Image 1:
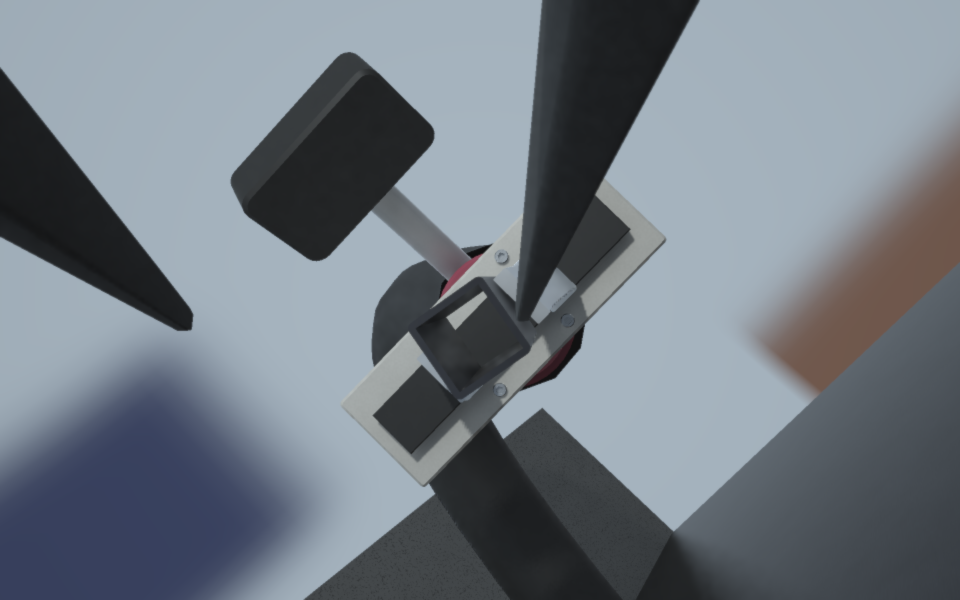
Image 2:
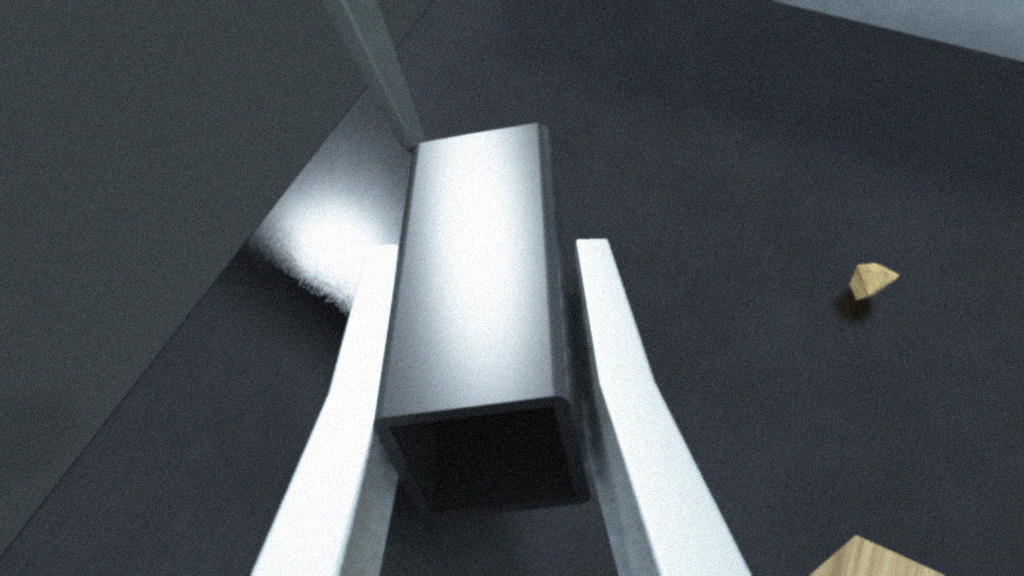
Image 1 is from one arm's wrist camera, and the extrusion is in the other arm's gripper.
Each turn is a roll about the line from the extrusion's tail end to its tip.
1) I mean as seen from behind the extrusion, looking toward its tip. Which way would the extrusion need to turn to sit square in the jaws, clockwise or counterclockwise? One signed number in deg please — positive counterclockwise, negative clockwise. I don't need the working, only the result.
-11

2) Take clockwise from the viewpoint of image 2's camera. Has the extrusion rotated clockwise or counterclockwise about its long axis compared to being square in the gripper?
counterclockwise
